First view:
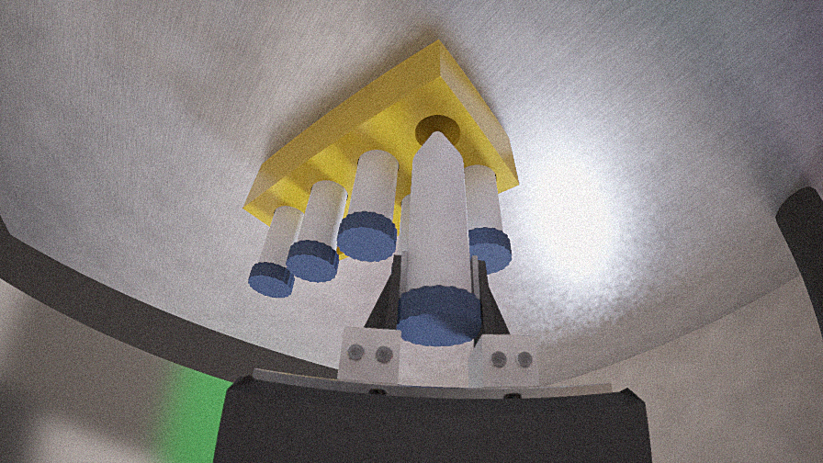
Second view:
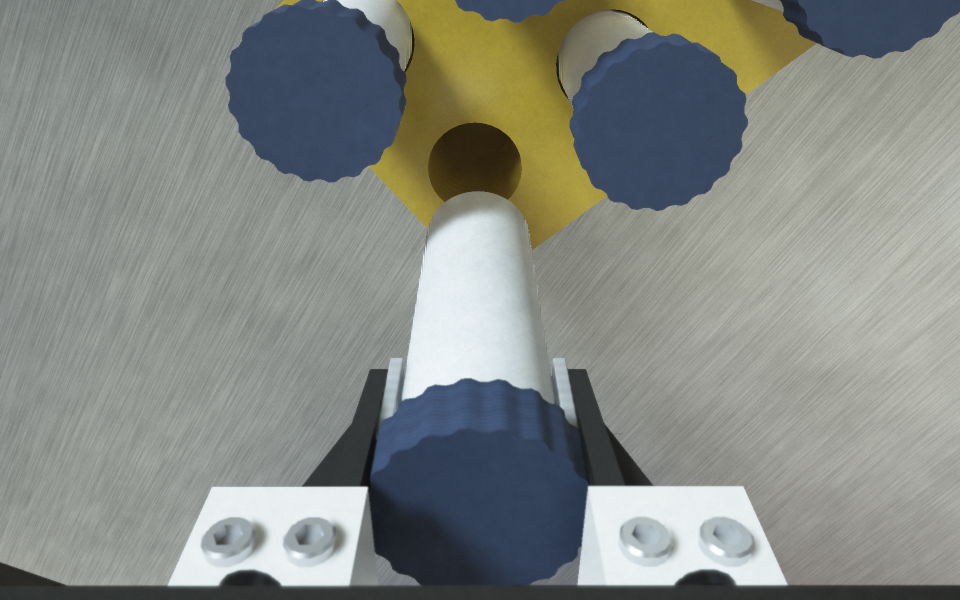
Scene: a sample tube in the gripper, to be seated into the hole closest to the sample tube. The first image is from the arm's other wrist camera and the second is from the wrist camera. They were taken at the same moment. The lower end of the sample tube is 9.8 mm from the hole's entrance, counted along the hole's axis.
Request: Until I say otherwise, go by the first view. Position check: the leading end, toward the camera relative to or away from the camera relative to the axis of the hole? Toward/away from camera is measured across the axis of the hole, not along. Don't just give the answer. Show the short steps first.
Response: The first view: leading end at (437, 136), hole at (437, 133)
The second view: leading end at (478, 204), hole at (474, 169)
Let g be the gap along the axis, d the offset away from the first view's camera, and s the offset to the right in the first view
s ≈ -0.1 mm
In the first view it looks 1.3 mm out along the axis: 0.6 g + 0.8 d = 1.3
In the second view it looks 8.7 mm out along the axis: 0.33 g - 0.94 d + 0.11 s = 8.7
Solving: g = 9.9 mm, d = -5.8 mm
Final answer: toward

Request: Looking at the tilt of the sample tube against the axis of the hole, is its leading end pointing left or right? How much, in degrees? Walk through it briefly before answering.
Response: Leading end at (437, 136)
50 mm back along its center line: (438, 211)
If it were straight, that would be at (438, 211)
The difference has a component of 0.3 px right
At about 2.46 px/mm, that's 0.3 / 2.46 = 0.1 mm
Its rear end leans asin(0.1 / 50) = 0° that way
Final answer: 0°

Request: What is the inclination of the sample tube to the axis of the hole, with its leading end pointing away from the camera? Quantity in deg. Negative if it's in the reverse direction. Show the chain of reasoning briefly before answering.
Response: If it were straight, the sample tube would be seen about 37° from end-on
It's seen about 37° from end-on
Its rear end leans 37 - 37 = 0°
Final answer: 0
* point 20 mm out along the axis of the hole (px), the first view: (438, 158)
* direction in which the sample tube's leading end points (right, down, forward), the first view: [0.05, -0.79, 0.61]
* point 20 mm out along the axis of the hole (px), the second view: (474, 197)
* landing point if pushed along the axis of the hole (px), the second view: (477, 190)
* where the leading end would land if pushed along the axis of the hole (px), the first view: (437, 124)
